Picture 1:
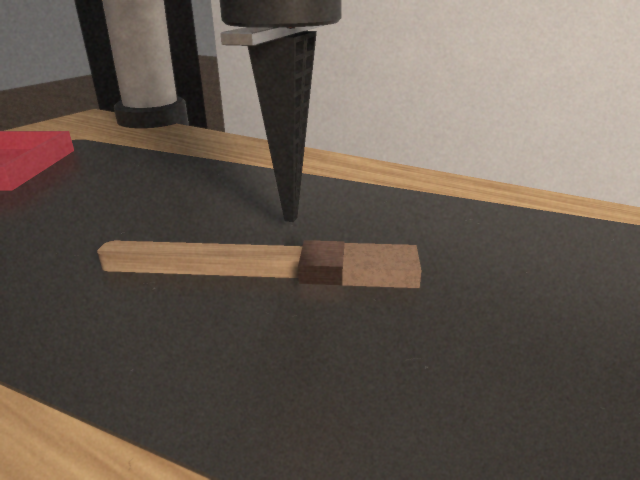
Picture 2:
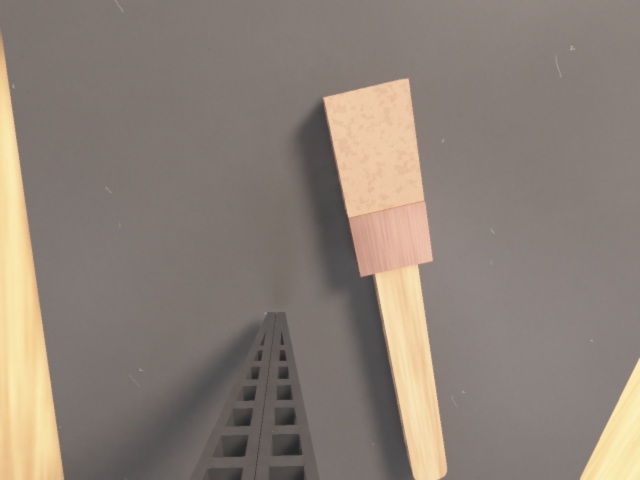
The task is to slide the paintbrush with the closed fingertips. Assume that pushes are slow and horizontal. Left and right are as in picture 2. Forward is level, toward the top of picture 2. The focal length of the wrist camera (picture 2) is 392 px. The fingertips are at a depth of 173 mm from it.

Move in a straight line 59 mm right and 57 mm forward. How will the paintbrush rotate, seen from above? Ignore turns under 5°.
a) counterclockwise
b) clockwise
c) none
b

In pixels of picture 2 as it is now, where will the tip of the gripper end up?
[419, 189]
